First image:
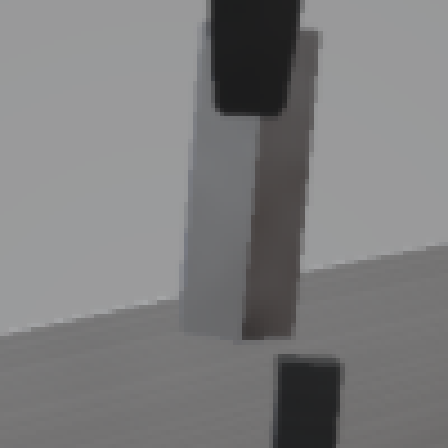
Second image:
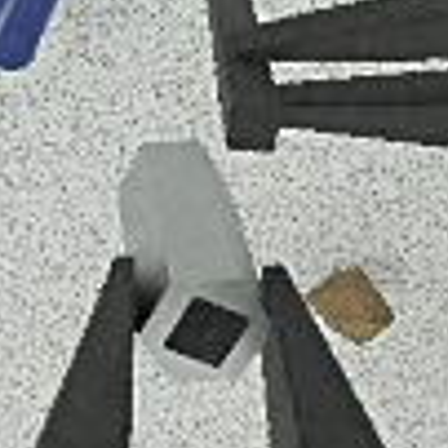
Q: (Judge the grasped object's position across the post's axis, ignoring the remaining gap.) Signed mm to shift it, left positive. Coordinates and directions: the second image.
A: -11 mm
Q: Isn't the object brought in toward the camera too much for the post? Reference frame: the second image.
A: No
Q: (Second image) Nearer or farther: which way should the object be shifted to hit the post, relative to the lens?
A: Nearer
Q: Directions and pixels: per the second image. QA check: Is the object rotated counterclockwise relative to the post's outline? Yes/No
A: No
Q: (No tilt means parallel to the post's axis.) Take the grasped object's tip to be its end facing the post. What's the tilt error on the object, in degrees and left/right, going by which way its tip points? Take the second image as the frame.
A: 6° left
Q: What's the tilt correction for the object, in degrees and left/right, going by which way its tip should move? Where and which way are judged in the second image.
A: 6° right
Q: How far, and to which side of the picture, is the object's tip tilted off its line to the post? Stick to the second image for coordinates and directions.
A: 6° to the left
